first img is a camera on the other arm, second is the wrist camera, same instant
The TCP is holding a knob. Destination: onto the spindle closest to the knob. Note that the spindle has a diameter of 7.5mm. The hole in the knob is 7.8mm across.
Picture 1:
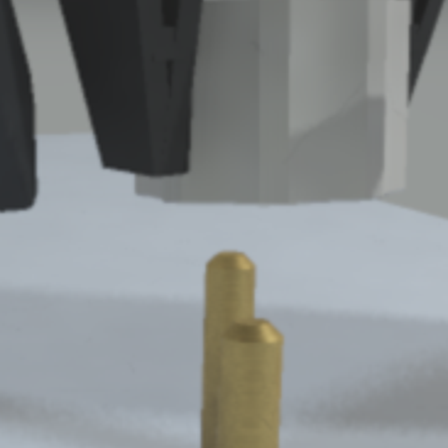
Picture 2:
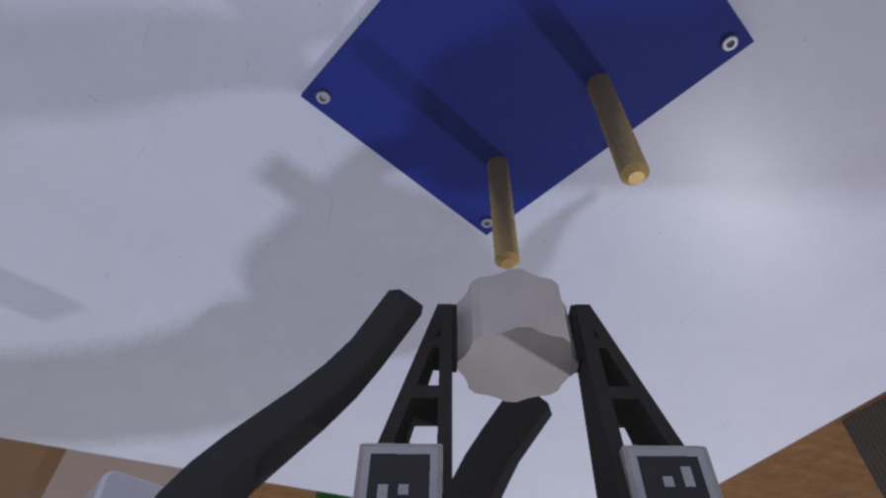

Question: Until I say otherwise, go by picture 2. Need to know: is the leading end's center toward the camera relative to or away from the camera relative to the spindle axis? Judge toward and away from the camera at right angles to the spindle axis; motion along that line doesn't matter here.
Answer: away
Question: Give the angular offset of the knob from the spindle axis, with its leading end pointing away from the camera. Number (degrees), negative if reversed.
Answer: 3.3
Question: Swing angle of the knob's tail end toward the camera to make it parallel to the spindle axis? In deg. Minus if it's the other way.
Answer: -3.3
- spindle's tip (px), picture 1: (252, 321)
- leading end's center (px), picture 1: (268, 192)
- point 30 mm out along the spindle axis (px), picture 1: (262, 54)
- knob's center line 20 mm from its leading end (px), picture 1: (268, 5)
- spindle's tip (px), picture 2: (507, 264)
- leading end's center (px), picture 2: (510, 307)
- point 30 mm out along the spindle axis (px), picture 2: (516, 347)
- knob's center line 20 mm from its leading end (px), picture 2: (517, 366)
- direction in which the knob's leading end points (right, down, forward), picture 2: [0.01, -0.65, 0.76]
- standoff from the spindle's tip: 15 mm
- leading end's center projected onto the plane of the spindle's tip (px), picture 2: (506, 268)
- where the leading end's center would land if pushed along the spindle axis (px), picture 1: (263, 324)
